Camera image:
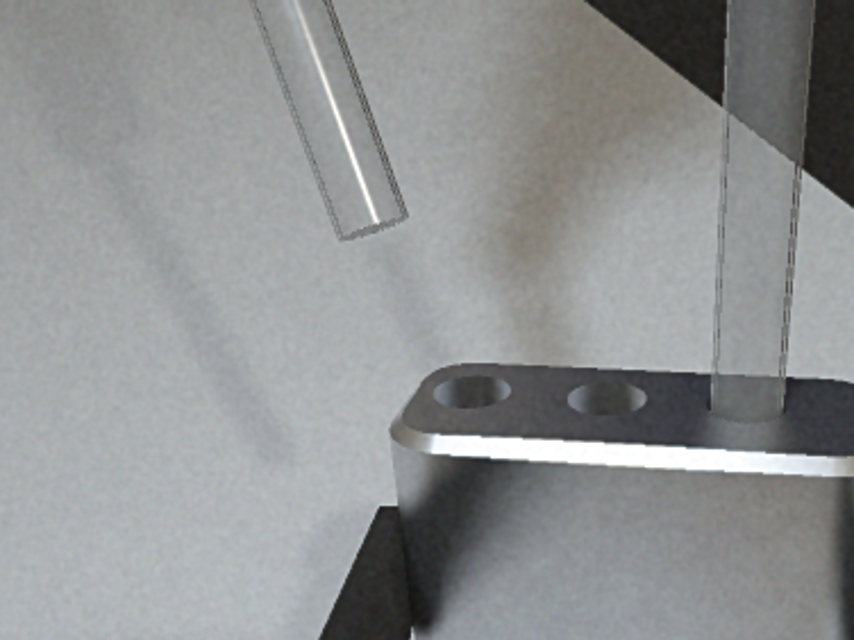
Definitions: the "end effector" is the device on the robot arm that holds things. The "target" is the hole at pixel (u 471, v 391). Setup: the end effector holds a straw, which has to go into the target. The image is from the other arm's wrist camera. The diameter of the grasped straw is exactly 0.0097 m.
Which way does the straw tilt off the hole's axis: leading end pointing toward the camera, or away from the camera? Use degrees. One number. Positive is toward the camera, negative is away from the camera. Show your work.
If it were straight, the straw would be seen about 74° from end-on
It's seen about 96° from end-on
Its tail end leans 96 - 74 = 22° away from the camera, so its leading end points toward the camera
Answer: 22
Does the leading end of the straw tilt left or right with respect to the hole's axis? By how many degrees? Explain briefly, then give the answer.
Leading end at (373, 228)
20 mm back along its center line: (317, 74)
If it were straight, that would be at (354, 64)
The difference has a component of 41.6 px left
At about 8.2 px/mm, that's 41.6 / 8.2 = 5.1 mm
Its tail end leans asin(5.1 / 20) = 15° that way, so its leading end points right
Answer: Right, 15°
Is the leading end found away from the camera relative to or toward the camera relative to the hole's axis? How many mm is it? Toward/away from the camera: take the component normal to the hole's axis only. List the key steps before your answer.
Leading end at (373, 228), hole at (471, 391)
Gap along the axis ≈ 22.8 mm
Pushed straight in, it lands at (392, 389)
Its miss has a component of 8.5 px away from the camera
Scale that way ≈ 2.94 px/mm
Offset = 8.5 / 2.94 = 2.9 mm
Answer: Away, 2.9 mm
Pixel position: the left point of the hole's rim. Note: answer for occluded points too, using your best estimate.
(432, 394)
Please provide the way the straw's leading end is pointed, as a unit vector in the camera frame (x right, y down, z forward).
[0.32, 0.93, 0.20]
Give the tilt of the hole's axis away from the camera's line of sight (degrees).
66°
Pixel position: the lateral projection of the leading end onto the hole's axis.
(459, 230)
